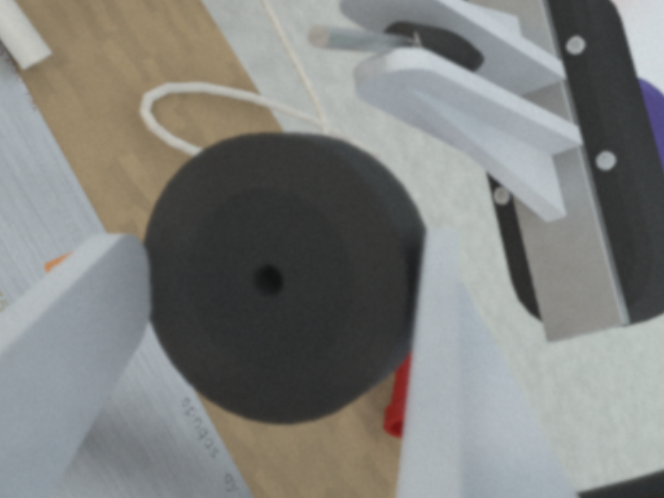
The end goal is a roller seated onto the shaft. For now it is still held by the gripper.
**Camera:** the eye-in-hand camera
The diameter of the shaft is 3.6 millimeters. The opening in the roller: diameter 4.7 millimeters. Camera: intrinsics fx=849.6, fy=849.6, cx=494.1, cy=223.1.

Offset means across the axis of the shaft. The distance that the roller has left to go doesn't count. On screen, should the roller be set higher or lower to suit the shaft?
higher

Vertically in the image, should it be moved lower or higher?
Higher

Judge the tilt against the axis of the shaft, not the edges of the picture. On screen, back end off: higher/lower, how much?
Higher, 4°

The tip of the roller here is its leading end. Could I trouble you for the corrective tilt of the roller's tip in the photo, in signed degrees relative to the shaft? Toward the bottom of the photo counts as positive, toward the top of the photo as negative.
-4°

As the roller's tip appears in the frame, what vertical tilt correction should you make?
Tip tilted up

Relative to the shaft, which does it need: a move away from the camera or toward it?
toward

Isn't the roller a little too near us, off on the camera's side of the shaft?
No

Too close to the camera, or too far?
Too far.
